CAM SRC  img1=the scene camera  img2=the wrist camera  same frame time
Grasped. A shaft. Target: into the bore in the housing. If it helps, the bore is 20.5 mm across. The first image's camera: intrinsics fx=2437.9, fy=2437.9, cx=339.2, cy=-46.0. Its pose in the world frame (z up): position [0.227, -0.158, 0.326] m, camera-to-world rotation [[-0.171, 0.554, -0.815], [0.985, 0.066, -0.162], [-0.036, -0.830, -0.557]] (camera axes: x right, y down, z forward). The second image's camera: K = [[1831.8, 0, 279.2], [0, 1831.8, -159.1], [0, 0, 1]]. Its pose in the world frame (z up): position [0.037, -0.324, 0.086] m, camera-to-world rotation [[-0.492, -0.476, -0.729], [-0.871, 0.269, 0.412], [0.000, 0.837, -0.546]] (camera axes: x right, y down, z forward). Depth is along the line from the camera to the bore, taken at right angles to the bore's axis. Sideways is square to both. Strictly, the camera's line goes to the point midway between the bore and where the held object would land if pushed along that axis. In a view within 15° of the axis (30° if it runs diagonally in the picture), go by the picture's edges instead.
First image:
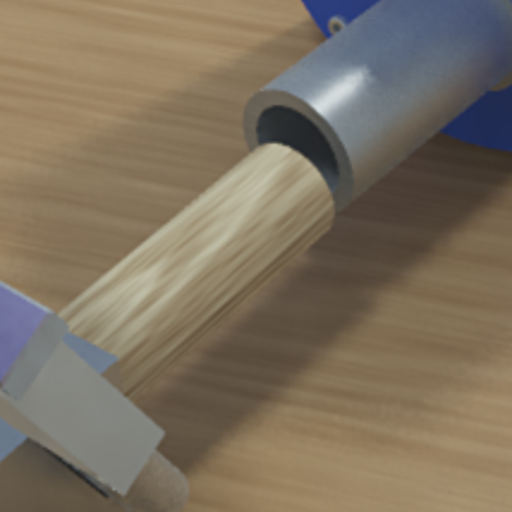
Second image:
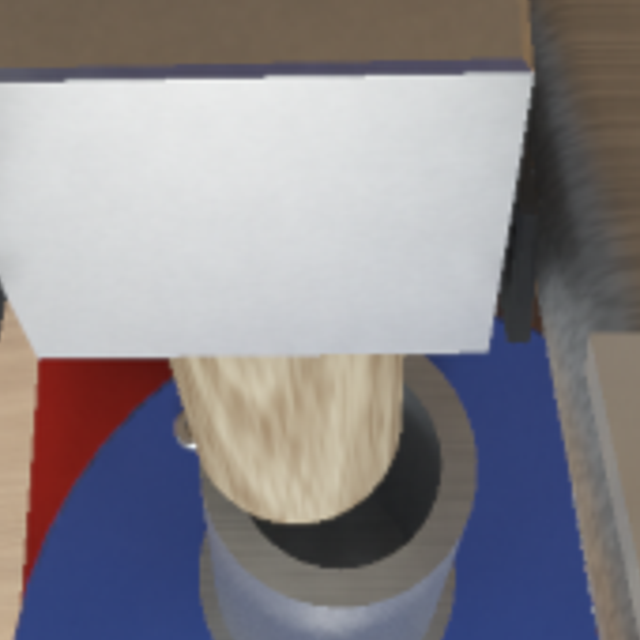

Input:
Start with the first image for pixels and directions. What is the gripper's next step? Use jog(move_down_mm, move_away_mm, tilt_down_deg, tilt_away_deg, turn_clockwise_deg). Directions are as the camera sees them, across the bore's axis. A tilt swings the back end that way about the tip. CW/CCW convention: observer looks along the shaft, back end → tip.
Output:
jog(-4.9, 0.7, -2, 2, 0)
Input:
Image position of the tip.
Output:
[291, 190]
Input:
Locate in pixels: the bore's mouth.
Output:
[297, 152]
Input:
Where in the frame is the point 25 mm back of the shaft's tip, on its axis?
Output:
[206, 262]
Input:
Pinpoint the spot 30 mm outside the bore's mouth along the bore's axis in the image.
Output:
[191, 235]
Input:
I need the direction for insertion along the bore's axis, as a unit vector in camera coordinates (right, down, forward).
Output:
[0.63, -0.45, 0.63]
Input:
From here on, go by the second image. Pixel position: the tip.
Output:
[296, 414]
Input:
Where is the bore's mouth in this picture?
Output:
[338, 460]
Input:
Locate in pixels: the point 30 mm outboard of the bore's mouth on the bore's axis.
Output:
[347, 367]
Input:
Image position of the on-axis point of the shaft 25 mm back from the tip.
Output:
[285, 331]
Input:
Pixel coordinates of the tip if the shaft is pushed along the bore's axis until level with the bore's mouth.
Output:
[295, 434]
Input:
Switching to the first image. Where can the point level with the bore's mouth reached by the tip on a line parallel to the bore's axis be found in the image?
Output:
[314, 171]
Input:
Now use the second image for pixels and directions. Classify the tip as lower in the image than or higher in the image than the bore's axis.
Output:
Higher
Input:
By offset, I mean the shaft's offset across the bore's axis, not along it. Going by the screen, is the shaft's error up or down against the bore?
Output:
The error is up on the screen.
